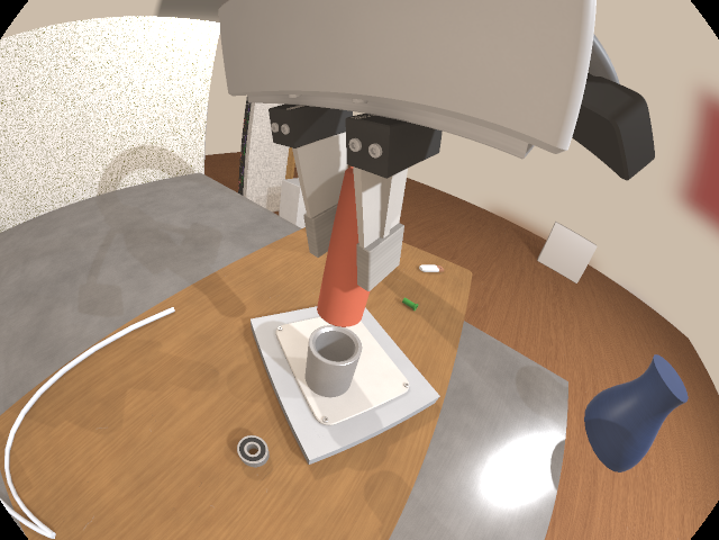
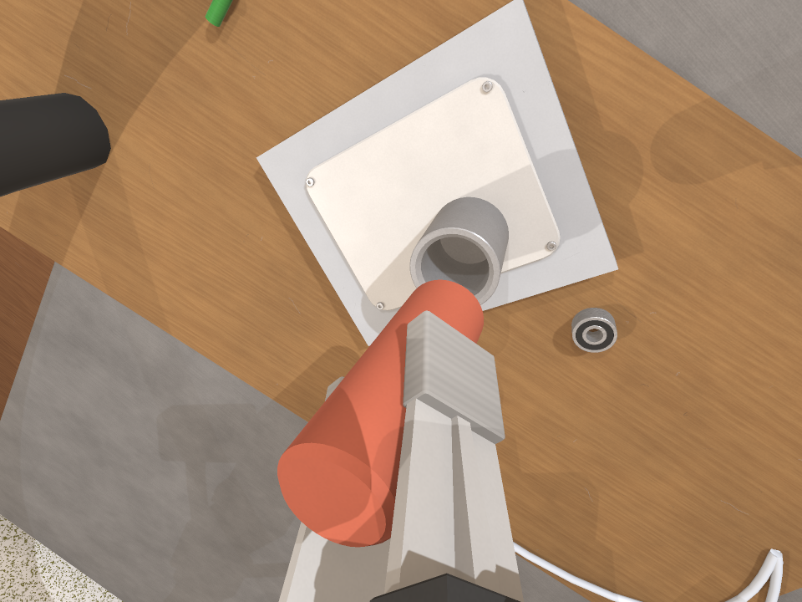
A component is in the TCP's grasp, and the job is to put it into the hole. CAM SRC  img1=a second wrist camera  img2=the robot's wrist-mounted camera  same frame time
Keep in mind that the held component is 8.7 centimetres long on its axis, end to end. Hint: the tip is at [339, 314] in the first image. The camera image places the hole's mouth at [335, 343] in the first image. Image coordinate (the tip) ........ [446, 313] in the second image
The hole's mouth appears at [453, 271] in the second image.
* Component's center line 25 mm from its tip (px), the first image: [347, 280]
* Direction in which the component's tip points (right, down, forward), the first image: [-0.23, 0.87, 0.44]
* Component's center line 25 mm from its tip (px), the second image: [424, 349]
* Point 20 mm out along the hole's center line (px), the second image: [444, 293]
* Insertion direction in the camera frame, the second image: [0.28, -0.47, 0.84]
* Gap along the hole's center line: 31 mm
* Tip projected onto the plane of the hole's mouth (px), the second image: [460, 277]
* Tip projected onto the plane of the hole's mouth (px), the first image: [332, 346]
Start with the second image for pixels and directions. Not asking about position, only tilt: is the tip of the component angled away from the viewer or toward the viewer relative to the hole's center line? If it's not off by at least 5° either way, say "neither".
neither
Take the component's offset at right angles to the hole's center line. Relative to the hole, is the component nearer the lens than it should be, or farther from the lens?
Farther
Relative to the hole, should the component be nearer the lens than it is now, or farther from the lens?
Nearer
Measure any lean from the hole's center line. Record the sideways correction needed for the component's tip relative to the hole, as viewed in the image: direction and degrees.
Left, 5°
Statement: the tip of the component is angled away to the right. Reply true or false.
true
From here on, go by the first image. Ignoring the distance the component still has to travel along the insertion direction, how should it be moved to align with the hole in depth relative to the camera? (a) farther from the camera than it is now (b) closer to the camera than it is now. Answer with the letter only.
a
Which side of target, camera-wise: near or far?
Near.
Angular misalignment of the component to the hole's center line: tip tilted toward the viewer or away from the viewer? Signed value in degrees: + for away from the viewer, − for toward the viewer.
-5
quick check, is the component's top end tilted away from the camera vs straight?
yes
